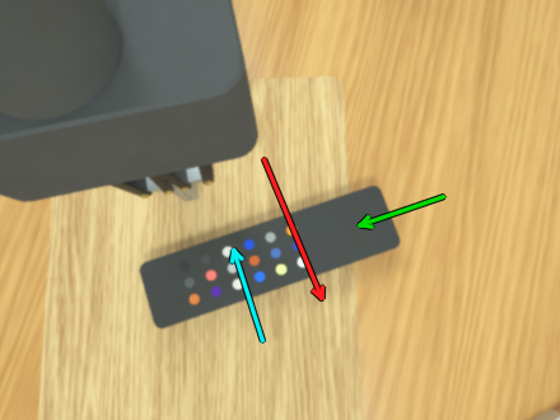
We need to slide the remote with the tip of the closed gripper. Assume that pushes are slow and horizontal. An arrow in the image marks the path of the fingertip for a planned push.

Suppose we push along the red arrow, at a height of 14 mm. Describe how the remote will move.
It slides, and turns clockwise by about 40° (seen from above).
